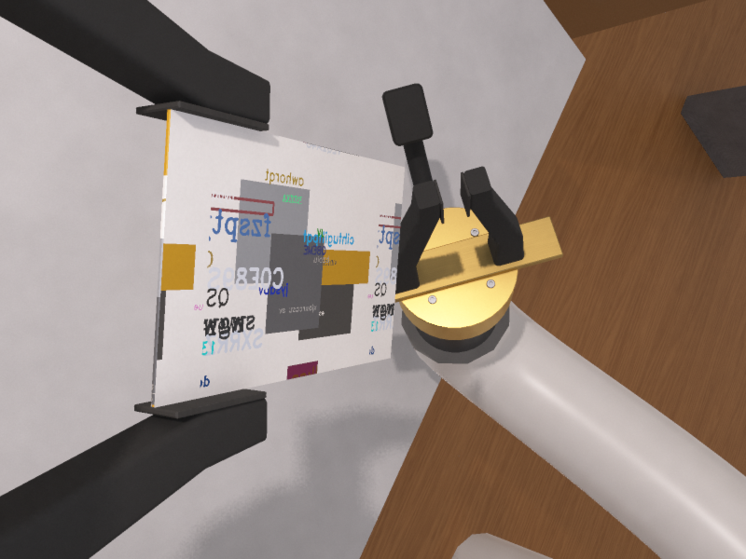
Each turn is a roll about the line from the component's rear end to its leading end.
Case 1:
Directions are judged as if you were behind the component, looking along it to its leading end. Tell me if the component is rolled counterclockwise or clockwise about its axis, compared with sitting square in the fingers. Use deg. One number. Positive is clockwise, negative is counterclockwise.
4
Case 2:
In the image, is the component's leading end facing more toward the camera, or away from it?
Away
